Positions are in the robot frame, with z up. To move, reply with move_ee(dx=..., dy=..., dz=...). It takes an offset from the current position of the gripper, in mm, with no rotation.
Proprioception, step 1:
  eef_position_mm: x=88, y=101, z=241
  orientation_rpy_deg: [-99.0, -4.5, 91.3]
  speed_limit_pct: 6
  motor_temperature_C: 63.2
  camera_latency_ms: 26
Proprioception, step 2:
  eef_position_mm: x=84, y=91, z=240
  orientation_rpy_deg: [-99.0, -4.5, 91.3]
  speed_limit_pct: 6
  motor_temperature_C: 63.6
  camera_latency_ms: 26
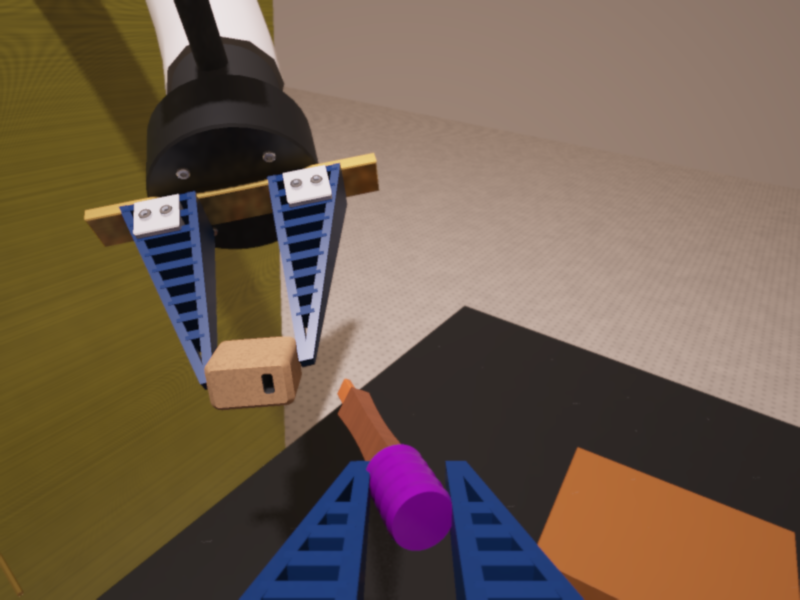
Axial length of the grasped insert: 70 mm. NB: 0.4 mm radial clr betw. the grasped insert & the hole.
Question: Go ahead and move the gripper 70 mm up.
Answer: move_ee(dx=0, dy=0, dz=70)
